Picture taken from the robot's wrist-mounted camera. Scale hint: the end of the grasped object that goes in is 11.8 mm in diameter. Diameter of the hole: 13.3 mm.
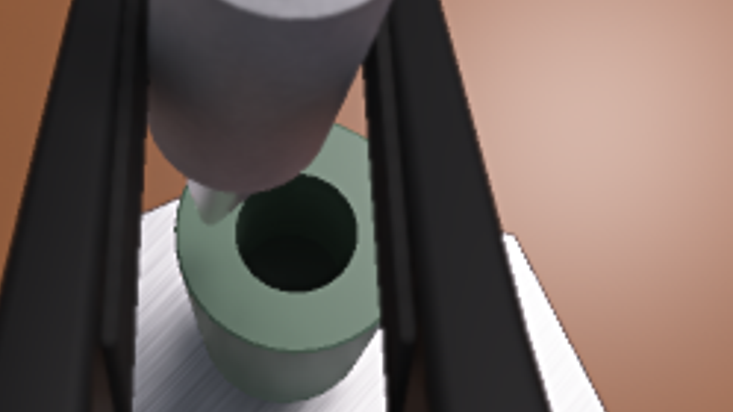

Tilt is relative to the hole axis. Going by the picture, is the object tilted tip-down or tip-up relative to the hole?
tip-down
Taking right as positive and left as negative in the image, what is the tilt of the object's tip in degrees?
-5°
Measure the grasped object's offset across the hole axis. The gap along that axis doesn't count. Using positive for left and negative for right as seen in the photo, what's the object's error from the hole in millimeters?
+8.9 mm
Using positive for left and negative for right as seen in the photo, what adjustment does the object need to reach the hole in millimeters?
-8.9 mm
